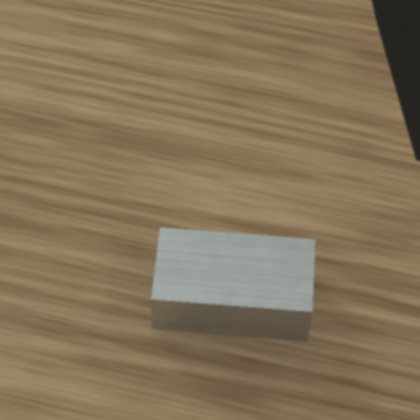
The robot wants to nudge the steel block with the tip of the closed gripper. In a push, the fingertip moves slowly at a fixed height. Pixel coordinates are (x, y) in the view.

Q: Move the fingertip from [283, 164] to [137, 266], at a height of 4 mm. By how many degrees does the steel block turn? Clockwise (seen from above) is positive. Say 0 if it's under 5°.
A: -26
